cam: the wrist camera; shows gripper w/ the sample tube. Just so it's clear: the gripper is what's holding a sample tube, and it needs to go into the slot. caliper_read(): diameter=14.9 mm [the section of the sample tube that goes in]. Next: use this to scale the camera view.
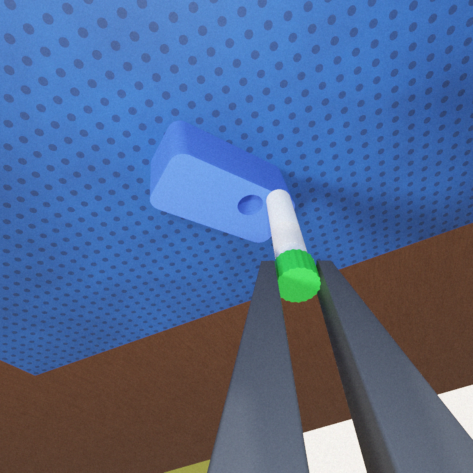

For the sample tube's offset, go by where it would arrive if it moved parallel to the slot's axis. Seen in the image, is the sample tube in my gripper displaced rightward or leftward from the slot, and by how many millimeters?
Rightward, 17 mm
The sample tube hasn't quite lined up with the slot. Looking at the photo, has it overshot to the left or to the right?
It has overshot to the right.
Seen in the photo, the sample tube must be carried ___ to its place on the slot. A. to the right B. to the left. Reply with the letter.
B
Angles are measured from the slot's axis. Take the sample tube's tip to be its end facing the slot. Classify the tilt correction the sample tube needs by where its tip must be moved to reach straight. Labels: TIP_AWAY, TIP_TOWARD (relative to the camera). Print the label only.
TIP_TOWARD
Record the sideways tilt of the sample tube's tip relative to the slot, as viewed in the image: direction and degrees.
Right, 5°
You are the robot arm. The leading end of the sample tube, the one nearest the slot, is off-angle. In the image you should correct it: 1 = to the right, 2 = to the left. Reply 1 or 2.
2
